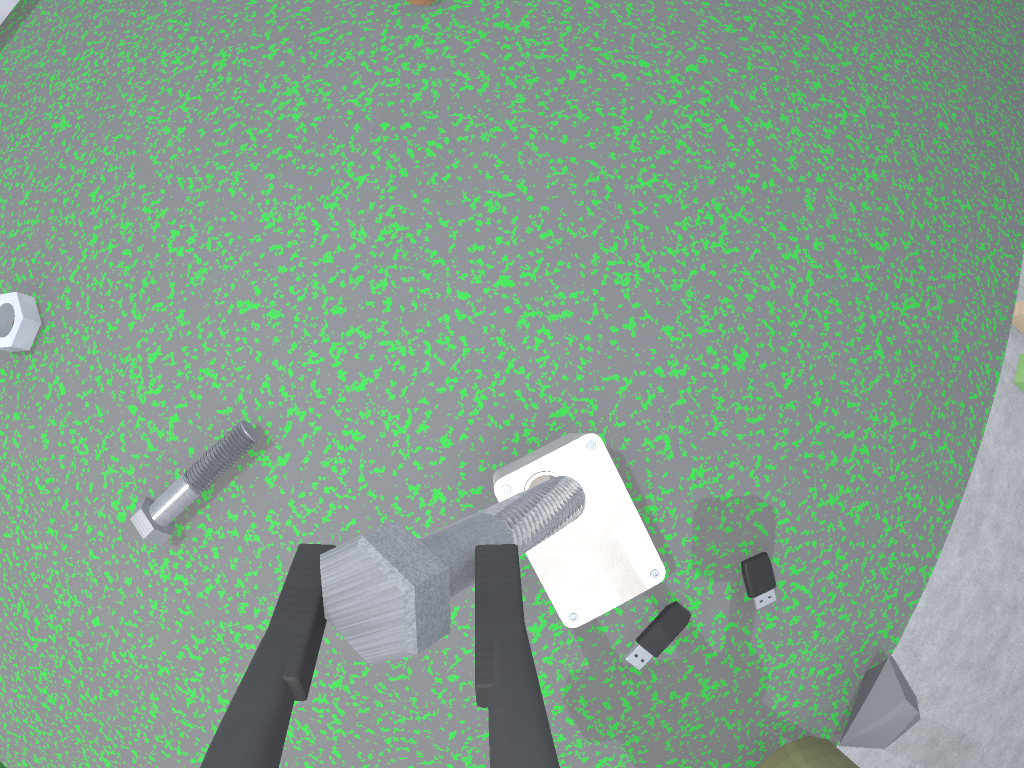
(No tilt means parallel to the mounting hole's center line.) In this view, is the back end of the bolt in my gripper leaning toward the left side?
Yes
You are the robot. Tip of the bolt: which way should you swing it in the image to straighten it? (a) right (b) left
b
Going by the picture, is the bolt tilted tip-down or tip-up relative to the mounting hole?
tip-up
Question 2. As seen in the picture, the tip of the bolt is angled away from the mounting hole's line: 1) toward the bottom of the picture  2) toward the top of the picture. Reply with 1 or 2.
2
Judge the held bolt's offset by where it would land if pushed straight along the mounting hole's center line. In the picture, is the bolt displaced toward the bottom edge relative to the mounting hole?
No
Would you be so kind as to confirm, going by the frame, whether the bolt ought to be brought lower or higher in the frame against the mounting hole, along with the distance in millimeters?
Lower, 4.9 mm
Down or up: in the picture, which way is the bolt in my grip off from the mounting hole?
up
